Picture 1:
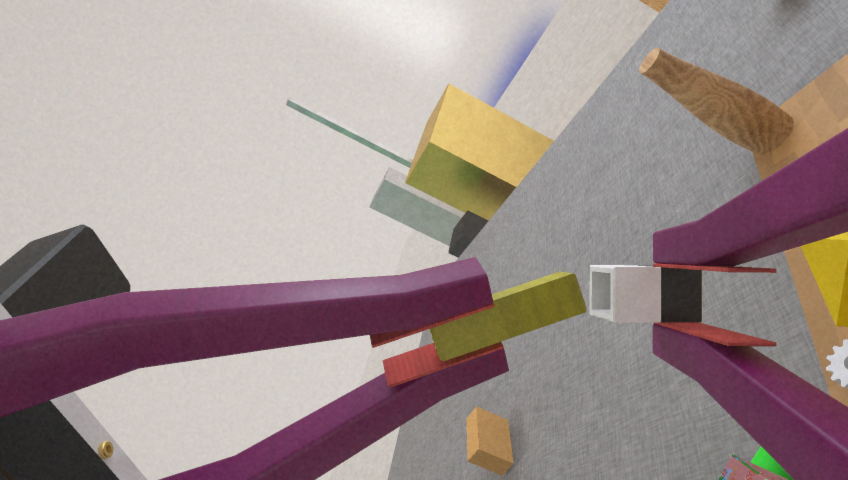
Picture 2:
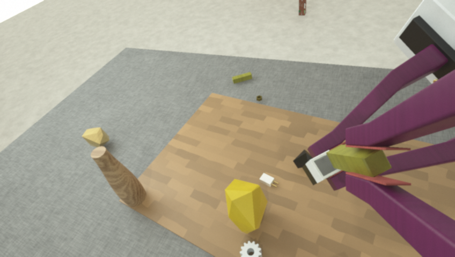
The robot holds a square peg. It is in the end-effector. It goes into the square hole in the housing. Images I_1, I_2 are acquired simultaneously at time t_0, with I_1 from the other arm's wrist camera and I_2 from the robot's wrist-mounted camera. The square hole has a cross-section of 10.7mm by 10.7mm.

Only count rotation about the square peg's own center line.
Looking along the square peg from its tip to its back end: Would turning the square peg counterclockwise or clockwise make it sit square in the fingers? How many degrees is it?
counterclockwise, 28 degrees

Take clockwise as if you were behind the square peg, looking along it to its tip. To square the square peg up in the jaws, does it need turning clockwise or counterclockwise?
clockwise
